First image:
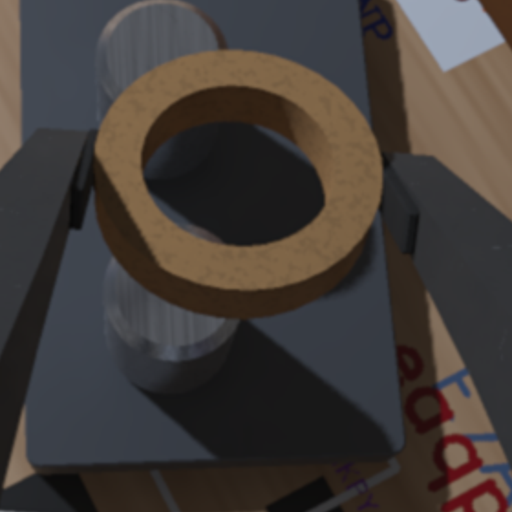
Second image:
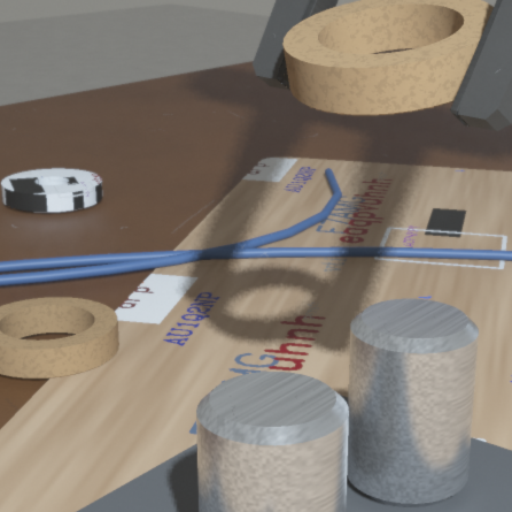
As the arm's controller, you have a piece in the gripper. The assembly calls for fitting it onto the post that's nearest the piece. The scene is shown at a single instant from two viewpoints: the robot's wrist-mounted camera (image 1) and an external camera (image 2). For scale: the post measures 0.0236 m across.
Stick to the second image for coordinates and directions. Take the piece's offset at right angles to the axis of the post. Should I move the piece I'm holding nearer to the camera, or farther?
I should move it nearer.
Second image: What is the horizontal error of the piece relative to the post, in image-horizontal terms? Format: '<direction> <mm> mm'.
left 5 mm
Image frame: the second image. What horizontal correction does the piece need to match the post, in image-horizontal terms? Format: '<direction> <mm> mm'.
right 5 mm
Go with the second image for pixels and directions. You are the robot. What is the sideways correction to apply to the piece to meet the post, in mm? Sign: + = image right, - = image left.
+5 mm
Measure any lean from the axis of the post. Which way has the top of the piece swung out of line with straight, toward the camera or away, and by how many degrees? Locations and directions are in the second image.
Toward the camera, 11°
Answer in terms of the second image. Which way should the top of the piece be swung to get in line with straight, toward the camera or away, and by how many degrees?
Away from the camera, 11°
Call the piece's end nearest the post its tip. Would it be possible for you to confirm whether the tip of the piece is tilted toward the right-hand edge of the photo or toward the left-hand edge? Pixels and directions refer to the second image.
It is tilted toward the right-hand edge.
